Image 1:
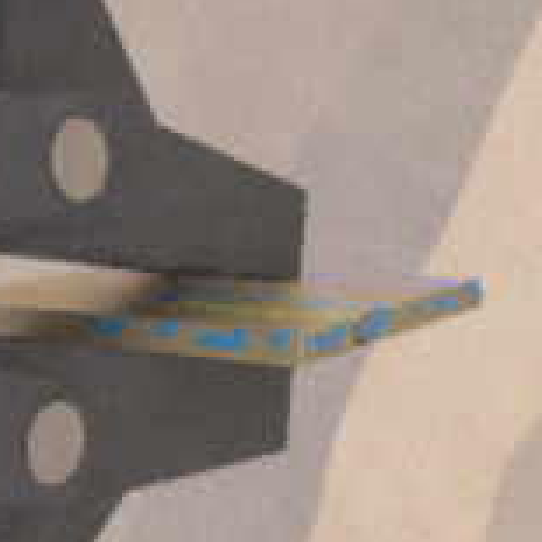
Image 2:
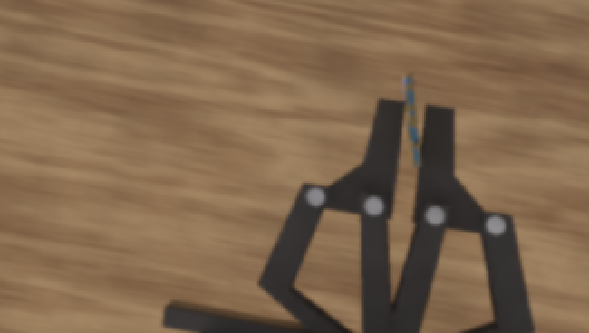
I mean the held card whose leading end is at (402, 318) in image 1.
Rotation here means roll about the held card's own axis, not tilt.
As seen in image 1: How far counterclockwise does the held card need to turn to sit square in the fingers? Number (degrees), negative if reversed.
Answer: -11.4

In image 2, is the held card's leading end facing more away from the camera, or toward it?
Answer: toward

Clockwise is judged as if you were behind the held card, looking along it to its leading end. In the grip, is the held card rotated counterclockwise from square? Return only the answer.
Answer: no

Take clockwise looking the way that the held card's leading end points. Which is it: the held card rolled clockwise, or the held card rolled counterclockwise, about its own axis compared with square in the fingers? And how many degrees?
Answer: 11.4° clockwise

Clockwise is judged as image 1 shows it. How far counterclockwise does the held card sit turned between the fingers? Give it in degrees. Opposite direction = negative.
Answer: 11.4
